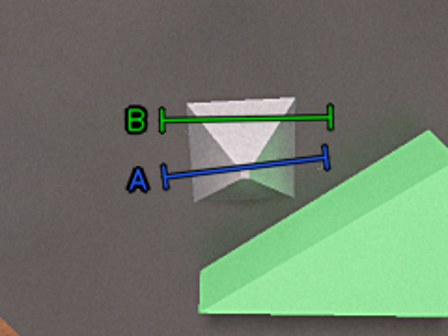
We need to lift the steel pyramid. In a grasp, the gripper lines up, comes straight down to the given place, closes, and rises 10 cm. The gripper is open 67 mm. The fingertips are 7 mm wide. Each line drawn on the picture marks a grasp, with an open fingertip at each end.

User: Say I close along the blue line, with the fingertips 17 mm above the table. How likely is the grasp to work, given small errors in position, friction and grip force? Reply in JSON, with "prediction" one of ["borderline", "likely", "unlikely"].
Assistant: {"prediction": "unlikely"}
